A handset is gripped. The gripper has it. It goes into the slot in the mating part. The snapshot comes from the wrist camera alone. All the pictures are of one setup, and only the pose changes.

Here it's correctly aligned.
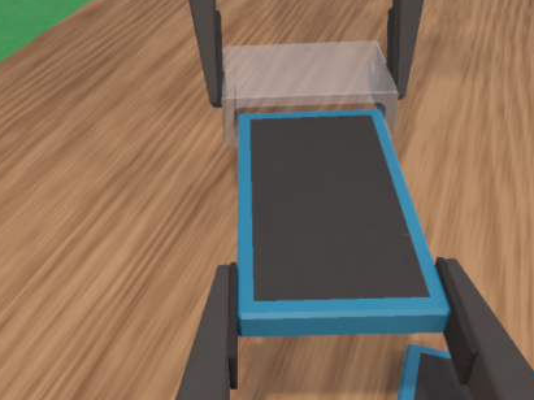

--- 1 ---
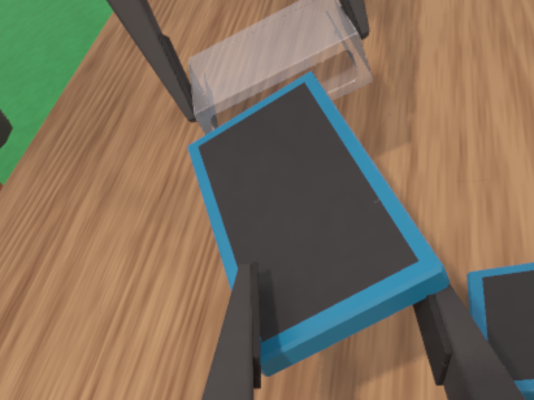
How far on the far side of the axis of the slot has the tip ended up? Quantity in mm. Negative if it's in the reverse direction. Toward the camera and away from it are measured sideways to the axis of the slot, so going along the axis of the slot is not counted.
+2
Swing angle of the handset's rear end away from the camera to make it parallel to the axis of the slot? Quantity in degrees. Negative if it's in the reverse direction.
-3
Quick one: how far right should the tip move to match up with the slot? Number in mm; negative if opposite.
+12
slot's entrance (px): [283, 97]
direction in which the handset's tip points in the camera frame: [-0.21, -0.69, 0.70]
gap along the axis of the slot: 2 mm

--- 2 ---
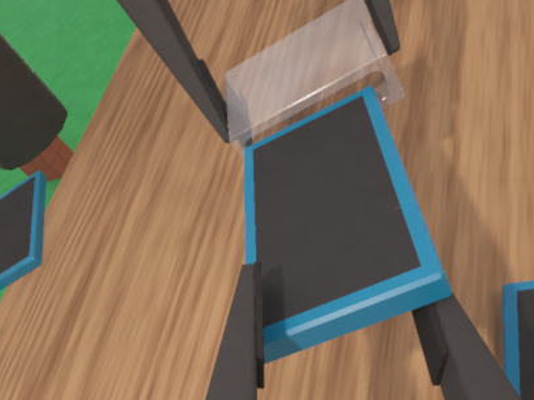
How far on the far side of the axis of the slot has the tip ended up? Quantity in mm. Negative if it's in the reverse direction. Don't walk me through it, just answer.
+2
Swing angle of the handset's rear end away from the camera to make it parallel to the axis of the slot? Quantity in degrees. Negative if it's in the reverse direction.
+8
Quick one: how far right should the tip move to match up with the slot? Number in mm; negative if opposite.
+3
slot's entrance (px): [315, 119]
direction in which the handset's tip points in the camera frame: [0.01, -0.66, 0.75]
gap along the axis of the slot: 1 mm

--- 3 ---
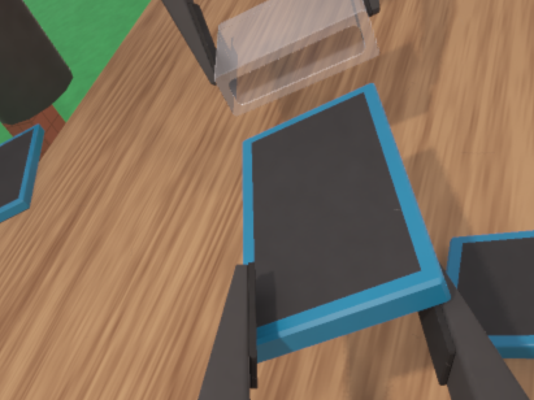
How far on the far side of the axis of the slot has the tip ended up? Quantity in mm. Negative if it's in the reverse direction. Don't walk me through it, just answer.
+5
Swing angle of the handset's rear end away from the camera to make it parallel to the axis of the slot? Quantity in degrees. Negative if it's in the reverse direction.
+5
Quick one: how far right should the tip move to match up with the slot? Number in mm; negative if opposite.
-3
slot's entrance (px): [295, 67]
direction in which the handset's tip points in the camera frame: [0.01, -0.68, 0.73]
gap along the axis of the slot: 31 mm

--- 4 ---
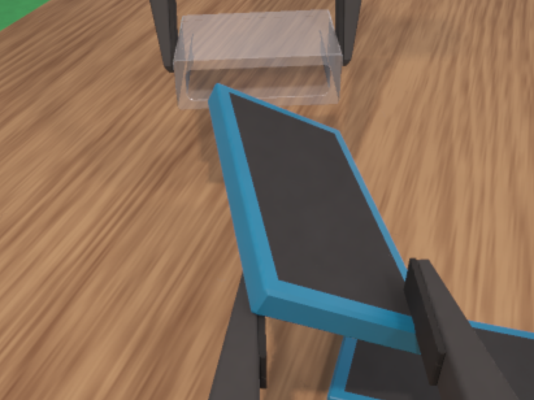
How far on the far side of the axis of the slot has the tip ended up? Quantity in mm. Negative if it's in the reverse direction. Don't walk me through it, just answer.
+5
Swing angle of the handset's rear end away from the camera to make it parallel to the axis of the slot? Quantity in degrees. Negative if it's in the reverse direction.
-2
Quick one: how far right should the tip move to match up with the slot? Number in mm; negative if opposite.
-6
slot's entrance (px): [257, 83]
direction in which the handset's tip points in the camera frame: [-0.12, -0.69, 0.71]
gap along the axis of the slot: 19 mm

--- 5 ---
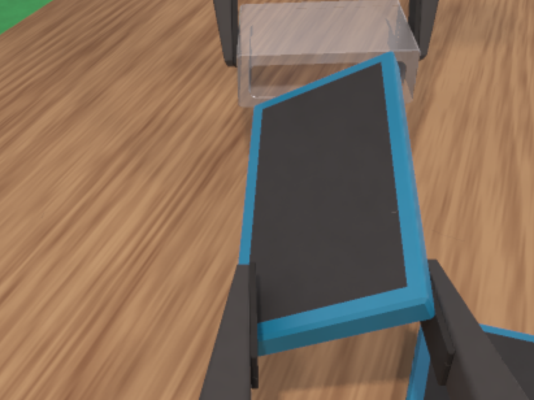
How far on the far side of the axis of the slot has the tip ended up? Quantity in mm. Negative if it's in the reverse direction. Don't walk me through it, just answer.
0
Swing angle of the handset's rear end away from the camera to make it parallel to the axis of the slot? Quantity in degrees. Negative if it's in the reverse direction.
-6
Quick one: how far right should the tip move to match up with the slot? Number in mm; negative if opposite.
+1
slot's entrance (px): [326, 80]
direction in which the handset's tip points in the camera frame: [0.08, -0.78, 0.62]
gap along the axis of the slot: 4 mm

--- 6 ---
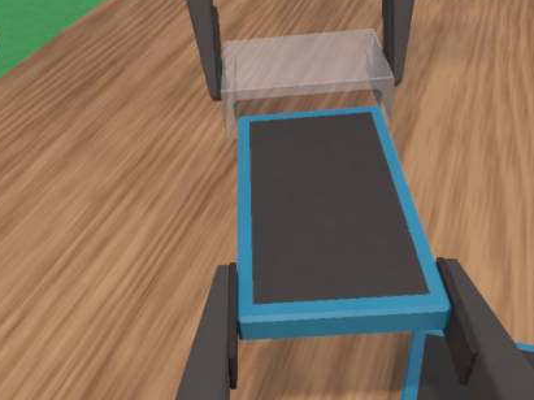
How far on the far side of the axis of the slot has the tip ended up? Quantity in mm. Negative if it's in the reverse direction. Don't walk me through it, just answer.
+1
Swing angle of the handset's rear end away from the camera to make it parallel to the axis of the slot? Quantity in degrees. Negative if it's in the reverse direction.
0
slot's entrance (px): [307, 109]
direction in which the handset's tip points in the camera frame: [0.01, -0.68, 0.73]
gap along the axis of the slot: 7 mm
